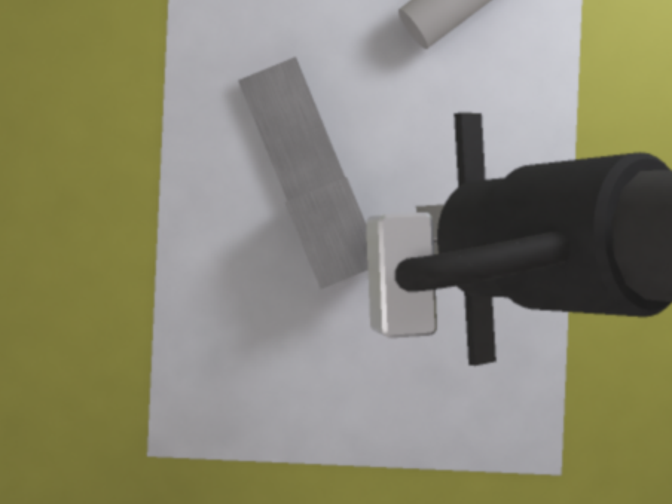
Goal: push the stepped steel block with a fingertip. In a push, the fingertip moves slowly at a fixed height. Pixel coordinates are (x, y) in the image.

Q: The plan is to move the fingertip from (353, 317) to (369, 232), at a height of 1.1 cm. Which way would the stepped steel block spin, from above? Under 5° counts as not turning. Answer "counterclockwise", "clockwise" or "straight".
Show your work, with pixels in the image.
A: In the image, it goes mostly up.
The center of mass is at (323, 207).
The push's line passes right of the center of mass.
Pushing up, right of the center of mass, turns it counterclockwise.
Answer: counterclockwise
